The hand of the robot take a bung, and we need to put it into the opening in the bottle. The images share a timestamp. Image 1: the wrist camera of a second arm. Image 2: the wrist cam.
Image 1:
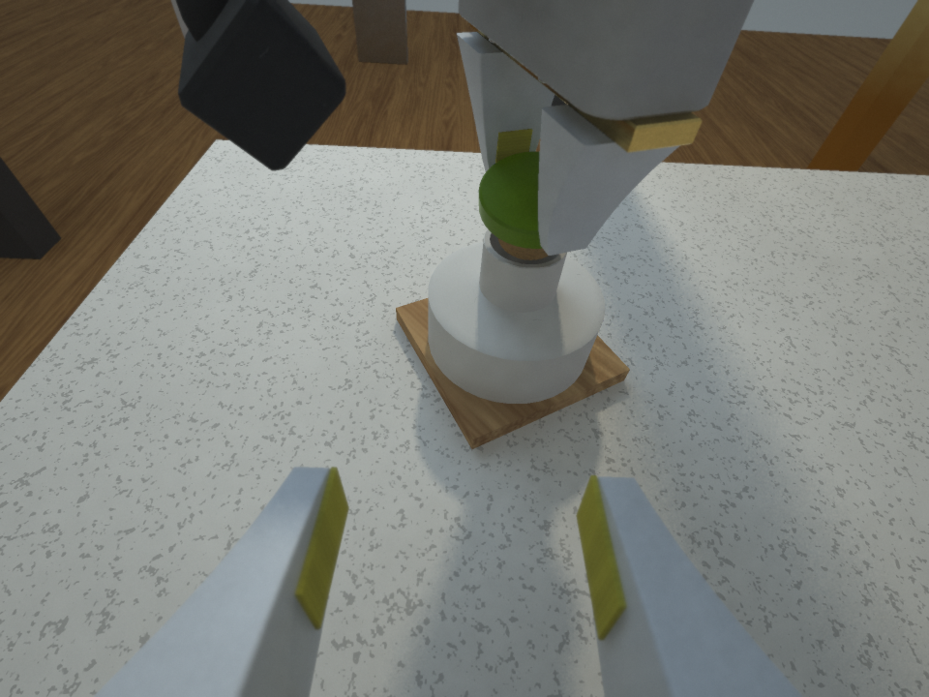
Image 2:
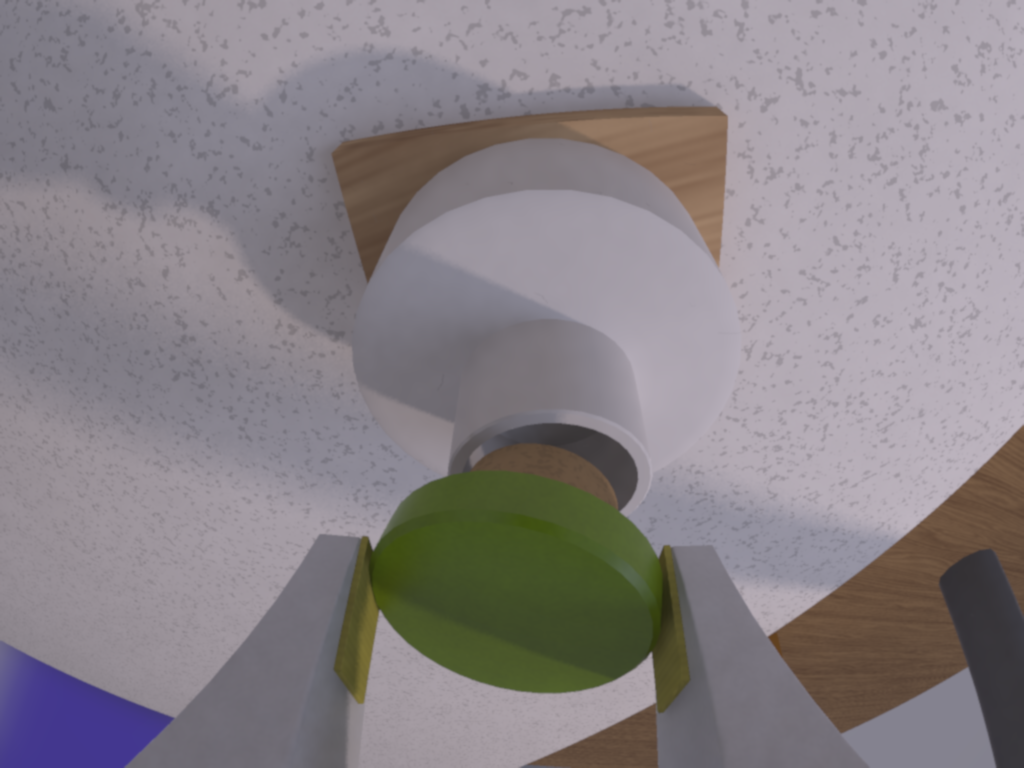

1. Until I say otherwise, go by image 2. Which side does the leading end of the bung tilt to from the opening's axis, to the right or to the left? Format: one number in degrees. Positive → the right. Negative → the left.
10
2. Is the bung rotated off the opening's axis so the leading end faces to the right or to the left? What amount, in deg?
right, 10 deg
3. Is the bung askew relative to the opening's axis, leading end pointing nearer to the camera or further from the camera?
further
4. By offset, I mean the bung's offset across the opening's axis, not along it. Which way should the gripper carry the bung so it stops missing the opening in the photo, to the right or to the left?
It should carry it to the right.
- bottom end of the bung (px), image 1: [529, 234]
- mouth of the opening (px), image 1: [525, 241]
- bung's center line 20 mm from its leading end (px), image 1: [534, 198]
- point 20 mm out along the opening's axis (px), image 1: [534, 198]
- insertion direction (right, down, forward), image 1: [-0.05, 0.66, 0.75]
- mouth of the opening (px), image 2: [550, 485]
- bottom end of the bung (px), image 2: [539, 506]
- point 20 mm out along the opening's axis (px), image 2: [551, 587]
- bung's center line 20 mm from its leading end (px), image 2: [514, 599]
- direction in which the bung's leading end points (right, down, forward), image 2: [0.22, -0.51, 0.83]
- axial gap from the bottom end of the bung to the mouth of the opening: 4.5 mm
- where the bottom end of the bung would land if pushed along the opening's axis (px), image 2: [539, 485]
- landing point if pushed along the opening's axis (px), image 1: [527, 243]
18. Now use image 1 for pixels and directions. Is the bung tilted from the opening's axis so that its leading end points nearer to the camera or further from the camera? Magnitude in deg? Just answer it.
further, 14 deg
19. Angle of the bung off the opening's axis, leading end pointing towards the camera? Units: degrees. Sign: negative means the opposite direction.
-14
